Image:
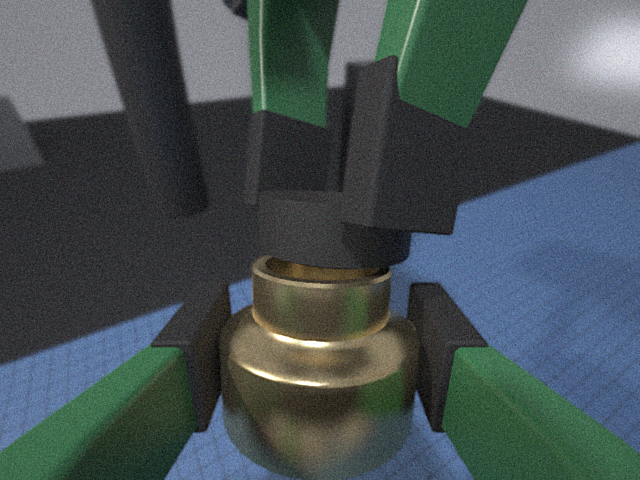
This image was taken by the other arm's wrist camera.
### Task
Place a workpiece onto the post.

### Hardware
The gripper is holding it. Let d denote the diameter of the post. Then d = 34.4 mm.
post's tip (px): (322, 263)
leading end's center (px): (333, 247)
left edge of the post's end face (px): (256, 260)
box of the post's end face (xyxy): [254, 249, 389, 283]
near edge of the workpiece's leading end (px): (334, 269)
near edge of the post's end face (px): (320, 283)
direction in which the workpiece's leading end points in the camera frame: [-0.06, 0.97, 0.24]
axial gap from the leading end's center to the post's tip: 3 mm
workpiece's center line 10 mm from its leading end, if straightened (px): (335, 209)
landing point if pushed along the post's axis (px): (333, 257)
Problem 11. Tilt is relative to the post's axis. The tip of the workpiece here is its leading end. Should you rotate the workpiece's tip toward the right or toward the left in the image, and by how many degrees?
Toward the right, 1.7°
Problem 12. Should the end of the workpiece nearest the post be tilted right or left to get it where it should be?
right
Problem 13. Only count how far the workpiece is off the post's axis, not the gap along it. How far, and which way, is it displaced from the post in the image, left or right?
3 mm right
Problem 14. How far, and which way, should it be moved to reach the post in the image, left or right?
3 mm left
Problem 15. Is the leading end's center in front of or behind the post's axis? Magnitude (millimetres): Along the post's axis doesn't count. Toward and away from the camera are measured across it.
behind, 7 mm
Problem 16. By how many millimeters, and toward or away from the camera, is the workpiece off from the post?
7 mm away from the camera.
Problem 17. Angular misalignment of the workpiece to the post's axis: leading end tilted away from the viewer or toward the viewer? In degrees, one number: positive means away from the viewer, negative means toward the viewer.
2.1
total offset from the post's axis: 7 mm
